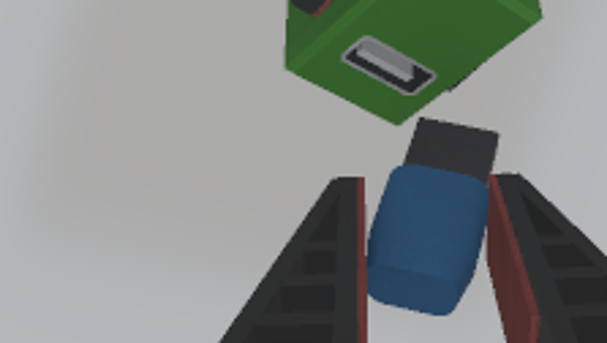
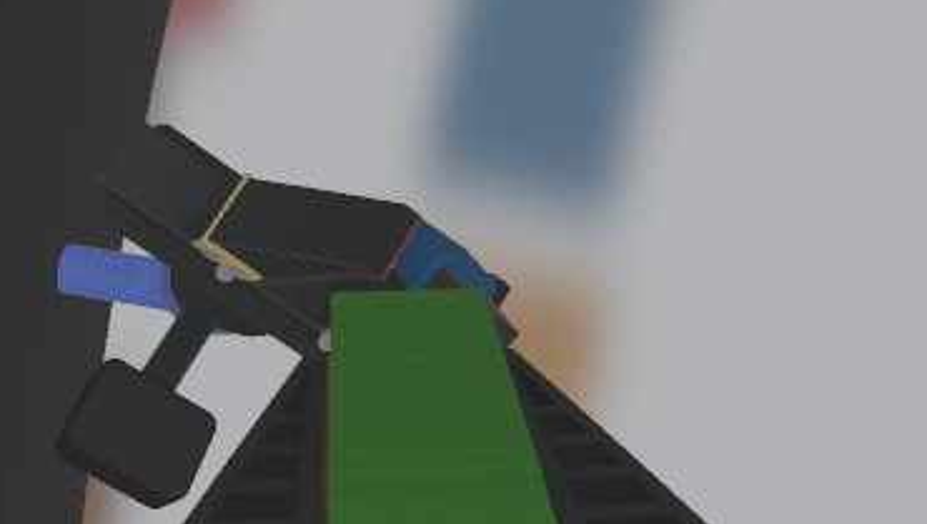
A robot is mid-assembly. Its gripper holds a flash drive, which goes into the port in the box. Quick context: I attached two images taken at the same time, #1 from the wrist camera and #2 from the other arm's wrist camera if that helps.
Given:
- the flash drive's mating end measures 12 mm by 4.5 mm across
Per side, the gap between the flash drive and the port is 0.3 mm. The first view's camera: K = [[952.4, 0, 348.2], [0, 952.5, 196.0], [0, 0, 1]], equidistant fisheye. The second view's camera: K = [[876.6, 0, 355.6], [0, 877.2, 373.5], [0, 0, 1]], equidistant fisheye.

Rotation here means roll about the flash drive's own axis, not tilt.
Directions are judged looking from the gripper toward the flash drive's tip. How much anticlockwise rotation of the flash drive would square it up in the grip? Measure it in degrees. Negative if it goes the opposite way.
1

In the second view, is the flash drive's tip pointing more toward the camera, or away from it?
Toward

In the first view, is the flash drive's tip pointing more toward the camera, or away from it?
Away

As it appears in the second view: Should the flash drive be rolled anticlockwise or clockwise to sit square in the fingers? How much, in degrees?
Clockwise, 1°
